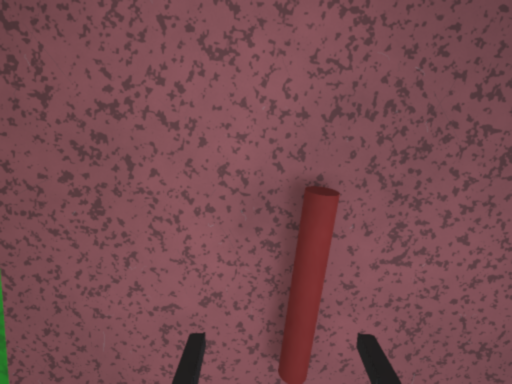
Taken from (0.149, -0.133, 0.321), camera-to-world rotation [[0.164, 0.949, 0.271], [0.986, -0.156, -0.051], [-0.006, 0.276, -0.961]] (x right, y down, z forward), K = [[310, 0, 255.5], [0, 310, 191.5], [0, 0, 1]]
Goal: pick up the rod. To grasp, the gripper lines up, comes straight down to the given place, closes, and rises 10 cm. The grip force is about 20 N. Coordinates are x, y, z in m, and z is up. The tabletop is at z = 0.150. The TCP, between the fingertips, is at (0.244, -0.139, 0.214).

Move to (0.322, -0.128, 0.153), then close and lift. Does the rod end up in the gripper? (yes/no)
yes

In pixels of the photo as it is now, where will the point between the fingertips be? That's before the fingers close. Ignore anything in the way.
(307, 365)

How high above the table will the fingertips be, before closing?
0.003 m

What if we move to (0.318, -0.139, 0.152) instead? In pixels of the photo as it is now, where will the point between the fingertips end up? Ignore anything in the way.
(290, 362)

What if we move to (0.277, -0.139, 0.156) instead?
(281, 314)

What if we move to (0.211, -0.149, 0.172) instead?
(246, 231)
